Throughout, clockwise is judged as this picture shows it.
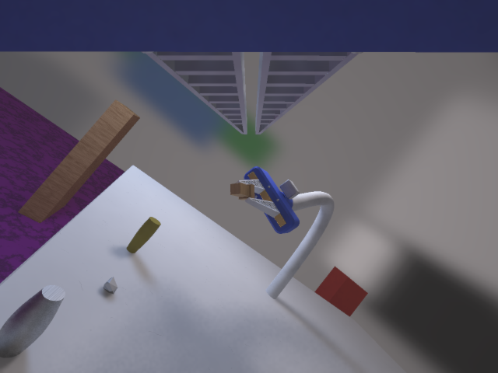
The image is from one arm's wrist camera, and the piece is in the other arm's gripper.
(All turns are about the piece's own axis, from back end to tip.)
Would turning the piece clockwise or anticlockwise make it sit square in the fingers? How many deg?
31 degrees anticlockwise
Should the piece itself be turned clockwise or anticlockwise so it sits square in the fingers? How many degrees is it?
31 degrees anticlockwise
